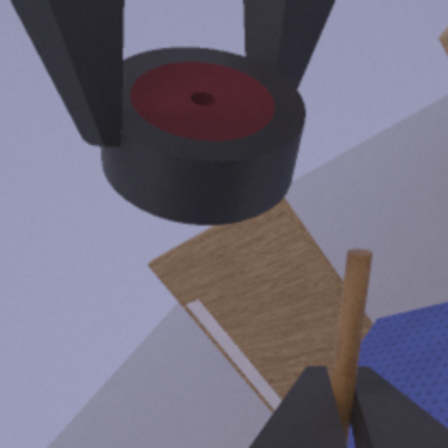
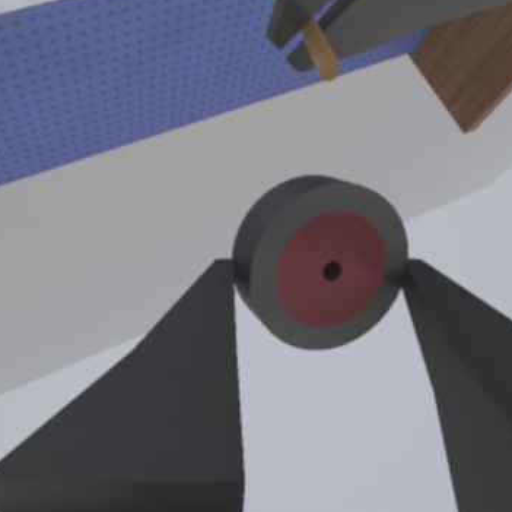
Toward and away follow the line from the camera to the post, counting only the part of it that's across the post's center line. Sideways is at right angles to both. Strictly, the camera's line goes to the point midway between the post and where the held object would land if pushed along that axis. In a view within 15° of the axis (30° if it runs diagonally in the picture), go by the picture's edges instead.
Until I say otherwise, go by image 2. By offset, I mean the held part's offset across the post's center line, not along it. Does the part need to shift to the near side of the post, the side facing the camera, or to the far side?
near

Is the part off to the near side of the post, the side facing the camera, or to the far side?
far

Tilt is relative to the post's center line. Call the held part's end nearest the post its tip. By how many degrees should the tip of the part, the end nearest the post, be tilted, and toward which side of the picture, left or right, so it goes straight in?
22° to the right

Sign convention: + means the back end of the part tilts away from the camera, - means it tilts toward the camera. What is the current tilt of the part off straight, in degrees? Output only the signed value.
-15

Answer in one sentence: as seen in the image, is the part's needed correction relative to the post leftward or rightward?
Its needed correction is rightward.

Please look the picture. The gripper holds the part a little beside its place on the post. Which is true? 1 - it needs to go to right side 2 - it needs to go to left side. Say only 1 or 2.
1

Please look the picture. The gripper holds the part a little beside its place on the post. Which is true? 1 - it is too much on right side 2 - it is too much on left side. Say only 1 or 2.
2
